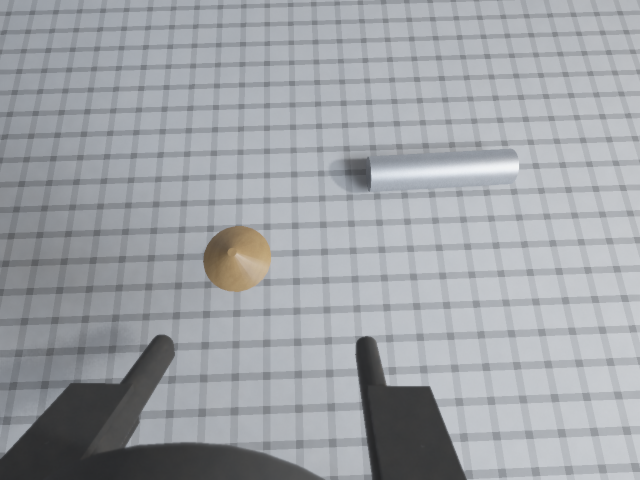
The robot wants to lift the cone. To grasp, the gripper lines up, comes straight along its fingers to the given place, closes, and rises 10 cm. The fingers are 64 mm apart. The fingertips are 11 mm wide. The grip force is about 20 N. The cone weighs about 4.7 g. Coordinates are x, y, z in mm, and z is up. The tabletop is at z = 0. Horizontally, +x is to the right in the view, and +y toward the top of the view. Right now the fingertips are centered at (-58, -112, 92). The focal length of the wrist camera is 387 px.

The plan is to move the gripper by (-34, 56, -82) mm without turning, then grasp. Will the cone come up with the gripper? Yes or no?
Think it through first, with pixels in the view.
Open fingertips: (177, 253) and (283, 254)
Their height above the table: 10 mm
Way in: clear.
The fingers overlap it by 5 mm from their tips.
They meet a corner or a slope.
That's too steep for friction to hold.
Answer: No
